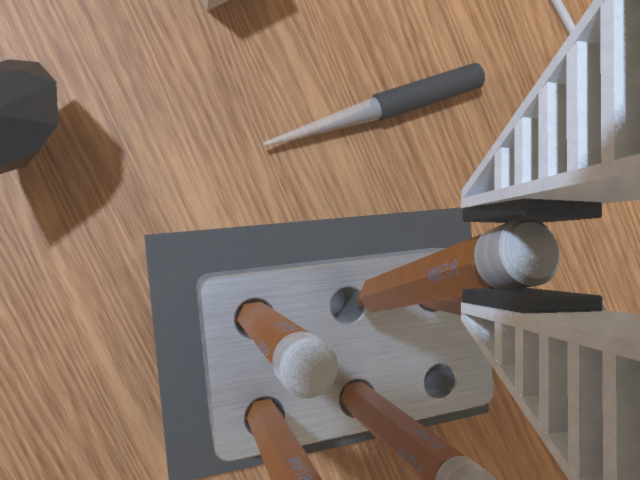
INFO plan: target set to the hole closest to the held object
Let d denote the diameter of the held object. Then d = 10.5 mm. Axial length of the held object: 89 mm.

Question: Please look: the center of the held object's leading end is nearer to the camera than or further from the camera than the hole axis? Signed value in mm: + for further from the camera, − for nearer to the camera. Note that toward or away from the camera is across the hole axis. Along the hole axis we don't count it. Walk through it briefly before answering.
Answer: Leading end at x=356, y=301, hole at x=348, y=305
Gap along the axis ≈ 1.6 mm
Pushed straight in, it lands at x=354, y=300
Its miss has a component of 4.9 px further from the camera
Scale that way ≈ 2.91 px/mm
Offset = 4.9 / 2.91 = 1.7 mm
Answer: 1.7

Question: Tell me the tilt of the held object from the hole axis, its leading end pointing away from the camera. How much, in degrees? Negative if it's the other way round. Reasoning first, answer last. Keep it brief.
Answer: Leading end at x=356, y=301
50 mm back along its center line: x=422, y=282
If it were straight, that would be at x=432, y=322
The difference has a component of 18.7 px nearer to the camera
At about 4.04 px/mm, that's 18.7 / 4.04 = 4.6 mm
Its back end leans asin(4.6 / 50) = 5° that way, so its leading end points further from the camera
Answer: 5

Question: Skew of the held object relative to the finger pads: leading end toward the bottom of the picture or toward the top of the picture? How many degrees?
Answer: 10° down

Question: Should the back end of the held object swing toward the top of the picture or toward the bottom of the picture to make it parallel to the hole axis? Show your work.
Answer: Leading end at x=356, y=301
50 mm back along its center line: x=422, y=282
If it were straight, that would be at x=432, y=322
The difference has a component of 35.7 px toward the top of the picture
At about 4.48 px/mm, that's 35.7 / 4.48 = 8.0 mm
Its back end leans asin(8.0 / 50) = 9° that way, so its leading end points toward the bottom of the picture
Answer: Down
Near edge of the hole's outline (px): x=331, y=300
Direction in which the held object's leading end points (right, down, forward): [-0.24, 0.20, 0.95]
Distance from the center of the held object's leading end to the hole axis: 2.5 mm
